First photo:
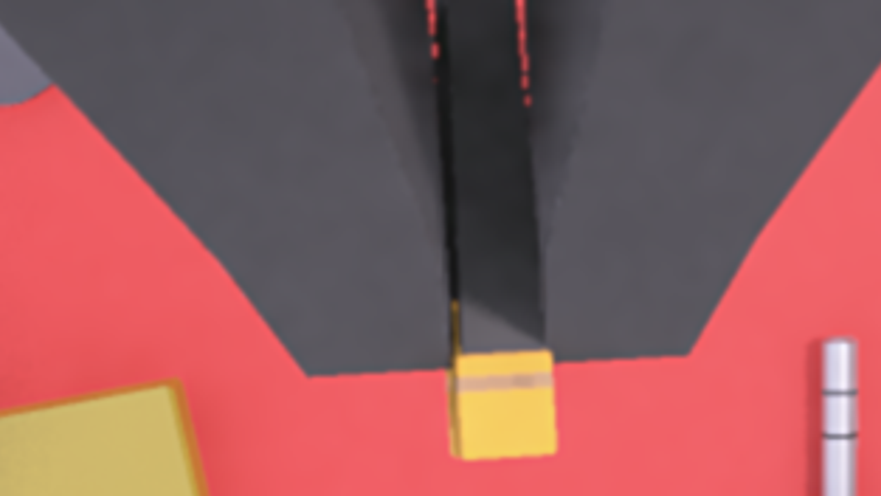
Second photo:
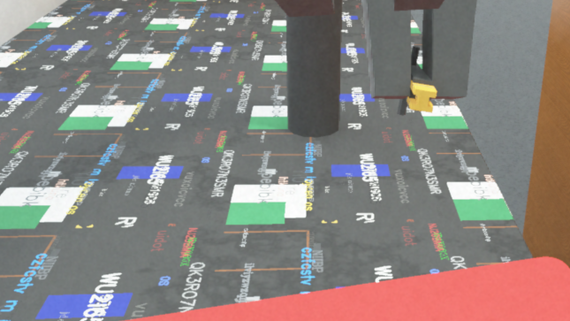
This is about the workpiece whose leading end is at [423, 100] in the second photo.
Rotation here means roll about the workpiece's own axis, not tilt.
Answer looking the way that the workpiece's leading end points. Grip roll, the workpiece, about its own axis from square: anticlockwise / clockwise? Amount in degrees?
9 degrees anticlockwise

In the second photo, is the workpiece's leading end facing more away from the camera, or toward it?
Toward

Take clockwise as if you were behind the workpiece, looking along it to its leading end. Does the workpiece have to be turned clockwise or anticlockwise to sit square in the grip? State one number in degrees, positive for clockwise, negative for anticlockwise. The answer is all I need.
+9
